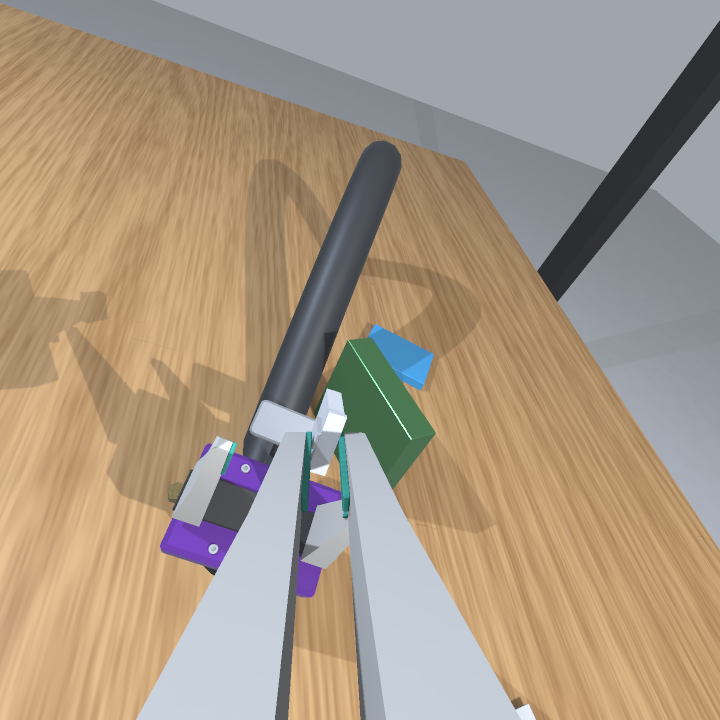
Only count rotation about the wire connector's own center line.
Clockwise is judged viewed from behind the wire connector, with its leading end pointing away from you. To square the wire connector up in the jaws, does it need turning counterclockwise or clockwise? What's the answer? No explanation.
counterclockwise
